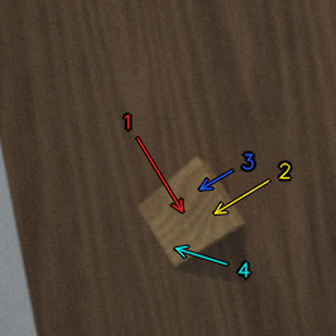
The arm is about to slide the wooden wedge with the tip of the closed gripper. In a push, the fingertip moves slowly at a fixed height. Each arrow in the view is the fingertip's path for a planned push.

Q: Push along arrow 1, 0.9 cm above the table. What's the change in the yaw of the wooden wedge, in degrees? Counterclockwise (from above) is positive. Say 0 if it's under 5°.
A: 25
